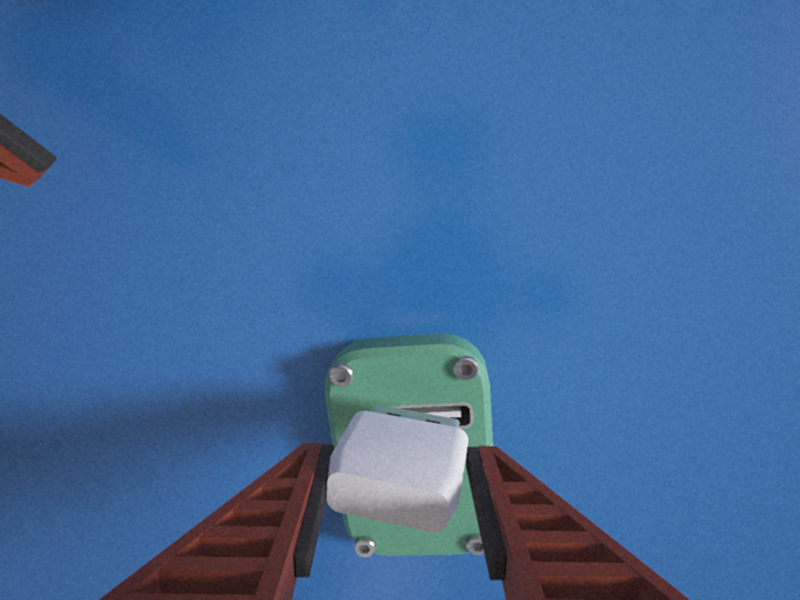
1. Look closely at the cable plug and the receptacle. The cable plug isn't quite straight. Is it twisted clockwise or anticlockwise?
clockwise
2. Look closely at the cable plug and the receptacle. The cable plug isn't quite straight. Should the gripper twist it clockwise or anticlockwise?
anticlockwise
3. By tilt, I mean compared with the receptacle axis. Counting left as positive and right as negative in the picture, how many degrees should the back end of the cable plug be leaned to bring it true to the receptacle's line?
-7°
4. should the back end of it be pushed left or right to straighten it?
right
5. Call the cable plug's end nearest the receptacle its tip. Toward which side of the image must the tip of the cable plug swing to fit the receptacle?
Left
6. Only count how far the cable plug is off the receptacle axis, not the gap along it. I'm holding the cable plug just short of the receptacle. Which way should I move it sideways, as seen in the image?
Right.
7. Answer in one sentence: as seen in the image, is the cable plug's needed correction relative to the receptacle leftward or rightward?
Its needed correction is rightward.
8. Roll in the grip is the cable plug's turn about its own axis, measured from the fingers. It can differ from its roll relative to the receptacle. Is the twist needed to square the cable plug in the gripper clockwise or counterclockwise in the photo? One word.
counterclockwise
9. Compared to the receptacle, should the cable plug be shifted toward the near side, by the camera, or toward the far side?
Toward the far side, 3.6 mm.
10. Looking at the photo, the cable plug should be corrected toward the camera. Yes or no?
No
